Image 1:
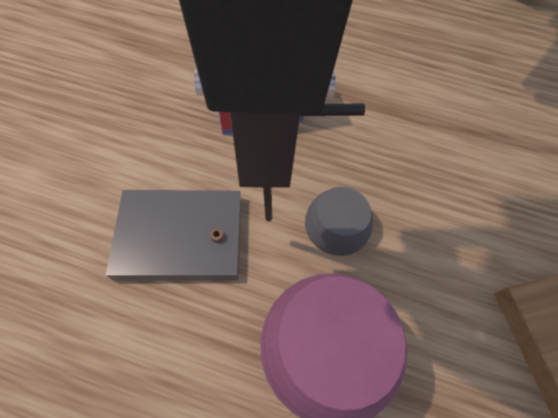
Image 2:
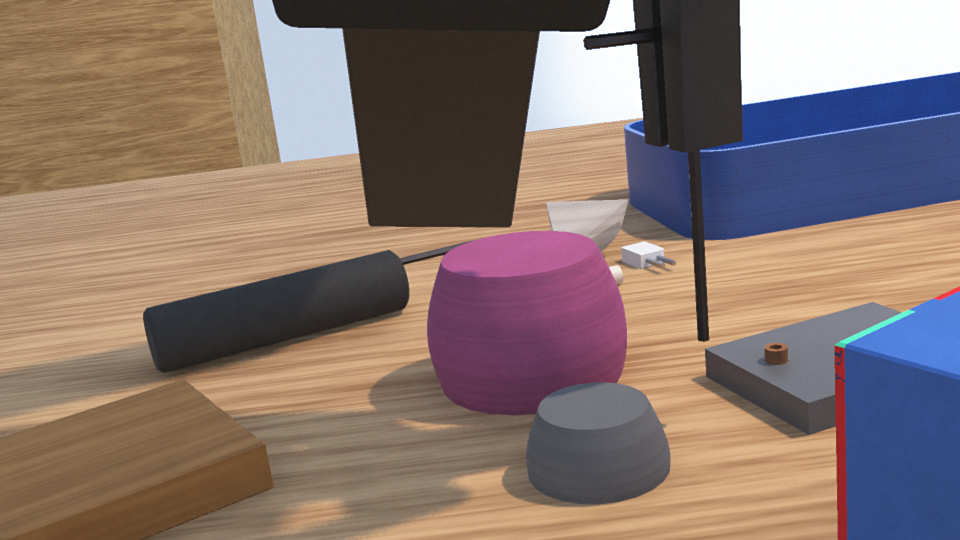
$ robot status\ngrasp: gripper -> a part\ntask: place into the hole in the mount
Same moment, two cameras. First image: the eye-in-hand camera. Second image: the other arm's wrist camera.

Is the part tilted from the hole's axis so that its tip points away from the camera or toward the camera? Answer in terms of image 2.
Toward
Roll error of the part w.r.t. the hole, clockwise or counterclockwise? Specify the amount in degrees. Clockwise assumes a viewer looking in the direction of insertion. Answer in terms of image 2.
Unclear from this view: probably between 19° clockwise and 16° counterclockwise. I'd look again from closer, or from another side.
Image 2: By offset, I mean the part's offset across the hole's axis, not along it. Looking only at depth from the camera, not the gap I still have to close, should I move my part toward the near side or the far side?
Toward the far side.
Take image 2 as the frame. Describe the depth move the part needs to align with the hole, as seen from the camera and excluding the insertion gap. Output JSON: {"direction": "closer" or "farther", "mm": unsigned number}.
{"direction": "farther", "mm": 17.5}
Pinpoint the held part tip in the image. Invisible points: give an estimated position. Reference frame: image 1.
[268, 219]
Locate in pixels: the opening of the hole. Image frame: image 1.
[216, 233]
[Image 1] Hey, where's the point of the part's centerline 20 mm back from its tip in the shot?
[268, 201]
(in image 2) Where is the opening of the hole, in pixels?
[775, 346]
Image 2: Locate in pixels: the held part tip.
[703, 340]
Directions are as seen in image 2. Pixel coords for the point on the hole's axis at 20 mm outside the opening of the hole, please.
[773, 278]
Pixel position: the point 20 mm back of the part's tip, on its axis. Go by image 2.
[699, 266]
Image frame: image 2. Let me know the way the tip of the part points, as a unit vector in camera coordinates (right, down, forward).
[0.10, 0.97, 0.24]
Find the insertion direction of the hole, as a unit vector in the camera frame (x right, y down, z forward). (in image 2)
[0.12, 0.95, 0.29]
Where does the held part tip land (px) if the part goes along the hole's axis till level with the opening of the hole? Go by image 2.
[705, 373]
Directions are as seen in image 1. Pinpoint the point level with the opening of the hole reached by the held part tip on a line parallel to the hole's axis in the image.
[268, 227]
